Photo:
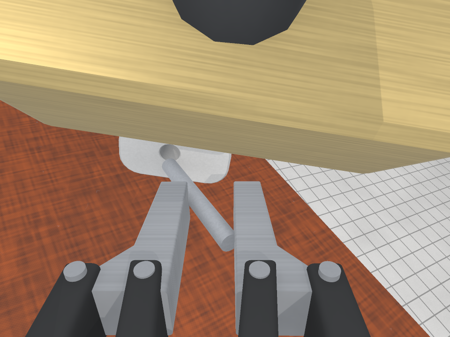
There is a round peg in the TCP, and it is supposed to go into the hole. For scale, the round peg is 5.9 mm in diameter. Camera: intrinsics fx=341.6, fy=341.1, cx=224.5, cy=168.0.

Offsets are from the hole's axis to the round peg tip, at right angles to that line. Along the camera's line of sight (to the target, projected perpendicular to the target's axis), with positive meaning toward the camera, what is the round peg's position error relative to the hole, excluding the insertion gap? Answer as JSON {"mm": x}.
{"mm": -4}

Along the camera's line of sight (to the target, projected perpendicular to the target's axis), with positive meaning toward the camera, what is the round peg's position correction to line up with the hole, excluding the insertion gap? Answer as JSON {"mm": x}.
{"mm": 4}

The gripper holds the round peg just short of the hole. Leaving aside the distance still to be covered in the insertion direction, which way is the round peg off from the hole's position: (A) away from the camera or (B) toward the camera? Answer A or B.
A

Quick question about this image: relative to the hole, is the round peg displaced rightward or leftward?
It's displaced rightward.

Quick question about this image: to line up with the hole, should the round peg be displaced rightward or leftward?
It should be displaced leftward.

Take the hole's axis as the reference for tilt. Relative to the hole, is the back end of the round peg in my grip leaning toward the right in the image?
Yes

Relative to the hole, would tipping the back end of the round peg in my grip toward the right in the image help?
No

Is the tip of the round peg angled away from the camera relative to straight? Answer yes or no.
yes

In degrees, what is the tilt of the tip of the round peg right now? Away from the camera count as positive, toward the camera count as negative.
+15°
